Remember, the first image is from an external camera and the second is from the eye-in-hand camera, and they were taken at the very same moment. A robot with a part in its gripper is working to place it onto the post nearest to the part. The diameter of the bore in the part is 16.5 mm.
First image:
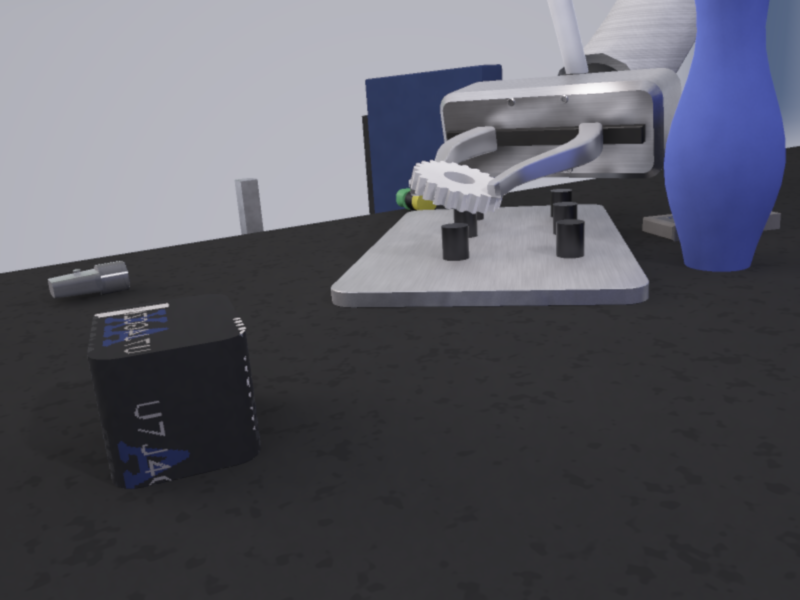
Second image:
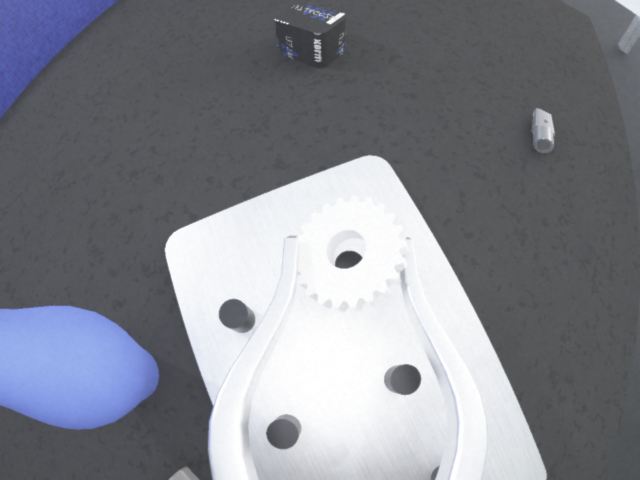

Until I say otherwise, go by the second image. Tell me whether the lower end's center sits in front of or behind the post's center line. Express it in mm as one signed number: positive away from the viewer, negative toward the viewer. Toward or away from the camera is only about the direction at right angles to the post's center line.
-2
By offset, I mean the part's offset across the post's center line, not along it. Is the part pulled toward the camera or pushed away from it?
pulled
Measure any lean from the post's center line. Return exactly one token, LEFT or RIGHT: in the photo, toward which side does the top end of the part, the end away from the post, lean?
LEFT
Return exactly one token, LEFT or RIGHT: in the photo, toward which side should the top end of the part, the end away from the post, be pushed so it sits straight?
RIGHT
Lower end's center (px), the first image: (455, 194)
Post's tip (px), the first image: (454, 225)
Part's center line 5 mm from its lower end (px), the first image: (457, 185)
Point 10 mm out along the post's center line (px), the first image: (453, 205)
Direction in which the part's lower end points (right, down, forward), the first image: [-0.21, 0.86, 0.46]
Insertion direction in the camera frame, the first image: [0.06, 0.96, 0.27]
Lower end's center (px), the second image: (352, 256)
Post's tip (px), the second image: (349, 264)
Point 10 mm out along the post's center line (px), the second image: (351, 257)
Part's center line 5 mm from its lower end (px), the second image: (348, 252)
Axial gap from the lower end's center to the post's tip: 16 mm
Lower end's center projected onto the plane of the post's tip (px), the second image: (349, 268)
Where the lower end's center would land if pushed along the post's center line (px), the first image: (456, 224)
